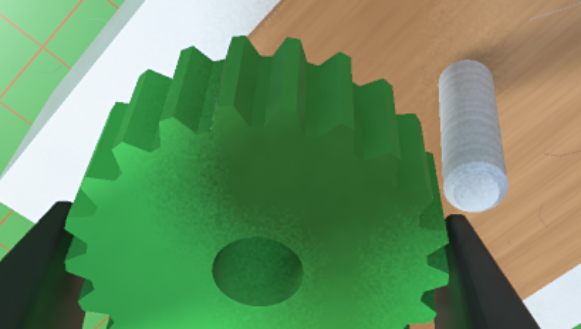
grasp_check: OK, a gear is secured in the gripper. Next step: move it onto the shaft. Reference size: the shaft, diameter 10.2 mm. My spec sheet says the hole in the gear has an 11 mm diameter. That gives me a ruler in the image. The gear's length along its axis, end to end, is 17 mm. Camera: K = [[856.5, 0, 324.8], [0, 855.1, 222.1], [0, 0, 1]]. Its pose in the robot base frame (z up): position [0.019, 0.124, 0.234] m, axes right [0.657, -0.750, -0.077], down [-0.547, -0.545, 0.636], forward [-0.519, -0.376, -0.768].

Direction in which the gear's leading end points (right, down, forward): [0.00, -0.61, 0.79]
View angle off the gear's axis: 36 degrees
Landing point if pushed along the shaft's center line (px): [280, 122]
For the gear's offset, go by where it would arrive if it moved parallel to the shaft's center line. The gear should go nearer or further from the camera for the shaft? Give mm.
Further, 11.8 mm.
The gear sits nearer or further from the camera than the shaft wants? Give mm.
Nearer, 11.8 mm.
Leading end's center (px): [266, 191]
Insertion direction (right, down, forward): [0.08, -0.64, 0.77]
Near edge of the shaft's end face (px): [478, 174]
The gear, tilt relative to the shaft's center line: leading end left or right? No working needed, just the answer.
Left
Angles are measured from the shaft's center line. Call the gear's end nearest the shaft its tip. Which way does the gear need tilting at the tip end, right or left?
Right
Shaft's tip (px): [476, 193]
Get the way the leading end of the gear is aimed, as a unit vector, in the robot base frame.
[-0.08, 0.03, -1.00]
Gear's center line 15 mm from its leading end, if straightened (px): [250, 266]
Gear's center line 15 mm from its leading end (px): [258, 263]
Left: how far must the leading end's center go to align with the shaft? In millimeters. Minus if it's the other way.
-30.5
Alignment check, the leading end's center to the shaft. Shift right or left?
Right
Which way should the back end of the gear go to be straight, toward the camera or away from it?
Away from the camera, by 2°.
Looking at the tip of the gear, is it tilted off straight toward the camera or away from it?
Away
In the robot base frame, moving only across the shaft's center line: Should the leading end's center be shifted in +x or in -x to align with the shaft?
+x
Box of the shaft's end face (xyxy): [453, 174, 499, 210]
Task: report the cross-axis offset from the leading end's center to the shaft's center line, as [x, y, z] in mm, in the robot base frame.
[11.3, -30.7, 0.0]
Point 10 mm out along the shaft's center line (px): [480, 234]
